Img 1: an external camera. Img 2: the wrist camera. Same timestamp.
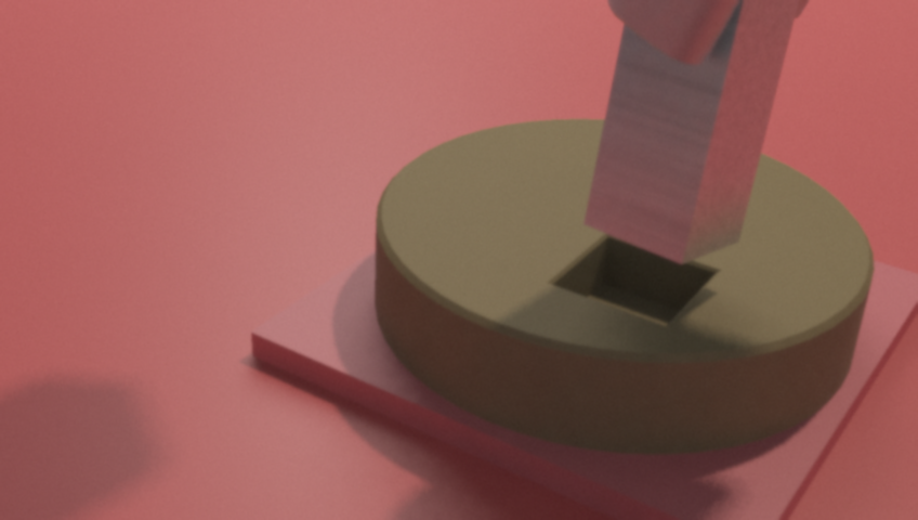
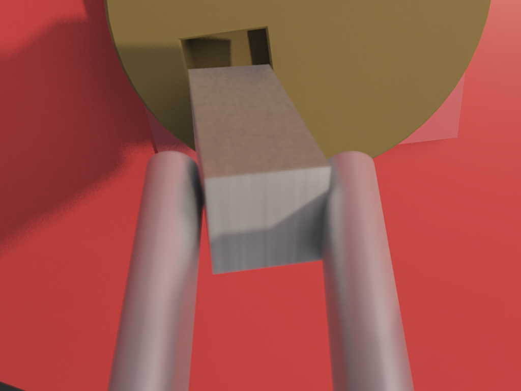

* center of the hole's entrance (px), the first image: (635, 276)
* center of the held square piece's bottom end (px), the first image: (661, 233)
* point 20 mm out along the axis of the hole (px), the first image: (646, 193)
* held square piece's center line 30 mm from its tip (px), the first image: (693, 93)
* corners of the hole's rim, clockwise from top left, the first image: (551, 282), (608, 234), (717, 270), (665, 323)
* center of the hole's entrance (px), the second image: (230, 76)
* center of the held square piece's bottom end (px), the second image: (230, 105)
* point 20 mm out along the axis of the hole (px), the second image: (226, 102)
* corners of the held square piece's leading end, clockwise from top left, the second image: (187, 69), (269, 64), (268, 136), (194, 143)
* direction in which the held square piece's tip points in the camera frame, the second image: [-0.18, -0.55, 0.81]
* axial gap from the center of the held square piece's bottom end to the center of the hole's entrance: 12.1 mm
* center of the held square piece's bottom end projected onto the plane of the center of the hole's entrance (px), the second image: (232, 89)
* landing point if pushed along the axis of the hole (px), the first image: (654, 282)
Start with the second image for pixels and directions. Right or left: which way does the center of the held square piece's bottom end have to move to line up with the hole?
left
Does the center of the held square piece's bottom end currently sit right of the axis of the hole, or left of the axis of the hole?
right
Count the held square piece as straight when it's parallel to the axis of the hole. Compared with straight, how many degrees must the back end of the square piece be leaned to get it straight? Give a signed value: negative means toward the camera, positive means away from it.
+3°
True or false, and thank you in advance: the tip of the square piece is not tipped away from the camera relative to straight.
False
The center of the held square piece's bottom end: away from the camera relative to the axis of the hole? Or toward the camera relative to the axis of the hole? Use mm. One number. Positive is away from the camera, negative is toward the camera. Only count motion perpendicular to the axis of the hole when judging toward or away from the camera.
4.3
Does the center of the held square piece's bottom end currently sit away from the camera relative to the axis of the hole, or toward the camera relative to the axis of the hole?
away
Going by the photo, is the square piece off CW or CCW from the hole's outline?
It's off 8° CW.
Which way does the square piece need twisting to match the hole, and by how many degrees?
Counterclockwise, 8°
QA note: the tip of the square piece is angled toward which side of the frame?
Left
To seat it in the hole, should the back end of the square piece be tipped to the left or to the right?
left
